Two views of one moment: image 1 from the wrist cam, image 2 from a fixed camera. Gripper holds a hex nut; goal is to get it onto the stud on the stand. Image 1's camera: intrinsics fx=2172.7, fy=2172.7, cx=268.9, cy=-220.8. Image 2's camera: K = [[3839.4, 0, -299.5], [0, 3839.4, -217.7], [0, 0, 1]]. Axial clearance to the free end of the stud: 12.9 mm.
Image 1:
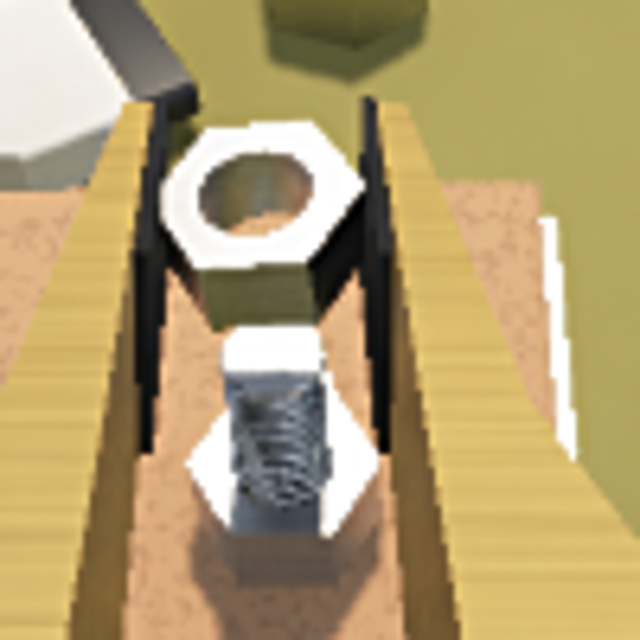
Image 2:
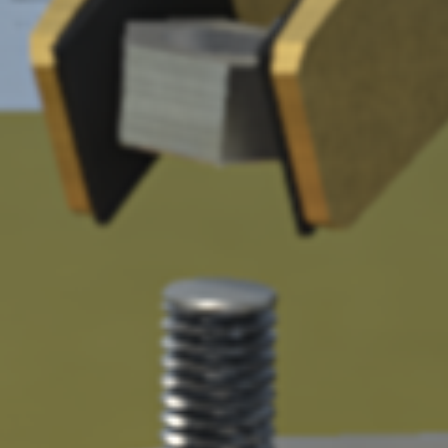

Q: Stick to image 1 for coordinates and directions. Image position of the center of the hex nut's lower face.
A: (270, 258)
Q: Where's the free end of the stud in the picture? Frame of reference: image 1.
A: (272, 354)
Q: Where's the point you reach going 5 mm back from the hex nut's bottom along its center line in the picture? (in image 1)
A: (261, 220)
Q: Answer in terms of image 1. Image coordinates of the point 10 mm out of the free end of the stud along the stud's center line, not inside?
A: (265, 281)
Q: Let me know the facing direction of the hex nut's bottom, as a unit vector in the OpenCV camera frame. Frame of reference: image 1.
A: [0.15, 0.80, 0.58]
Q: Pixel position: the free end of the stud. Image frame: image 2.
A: (220, 290)
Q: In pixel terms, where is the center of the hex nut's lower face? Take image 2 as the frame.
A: (214, 140)
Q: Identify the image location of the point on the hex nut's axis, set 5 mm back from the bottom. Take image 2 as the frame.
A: (219, 82)
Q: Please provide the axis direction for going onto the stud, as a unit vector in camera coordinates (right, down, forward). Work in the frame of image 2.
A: [0.00, 0.99, 0.10]
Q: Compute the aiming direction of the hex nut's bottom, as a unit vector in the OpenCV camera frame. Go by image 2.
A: [-0.07, 0.99, 0.15]
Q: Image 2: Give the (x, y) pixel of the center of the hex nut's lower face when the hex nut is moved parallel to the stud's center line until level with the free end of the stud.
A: (212, 289)
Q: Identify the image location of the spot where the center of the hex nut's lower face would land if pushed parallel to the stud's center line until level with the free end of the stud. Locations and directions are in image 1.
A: (279, 353)
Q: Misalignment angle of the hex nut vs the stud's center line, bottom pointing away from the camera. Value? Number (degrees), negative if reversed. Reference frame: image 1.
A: -0.5
